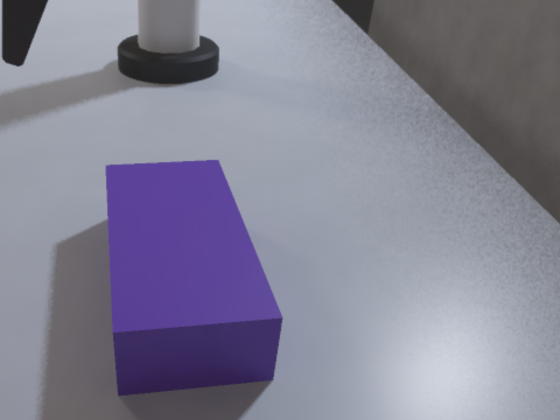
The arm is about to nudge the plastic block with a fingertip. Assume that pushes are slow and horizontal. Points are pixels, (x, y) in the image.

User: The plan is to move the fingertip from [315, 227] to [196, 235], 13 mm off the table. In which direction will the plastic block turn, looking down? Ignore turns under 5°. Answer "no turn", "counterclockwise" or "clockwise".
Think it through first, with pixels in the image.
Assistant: In the image, it goes mostly left.
The center of mass is at [177, 256]. Projected to the push's height, it's at [177, 262].
The push's line passes above the center of mass.
Pushing left, above the center of mass, turns it counterclockwise.
Answer: counterclockwise
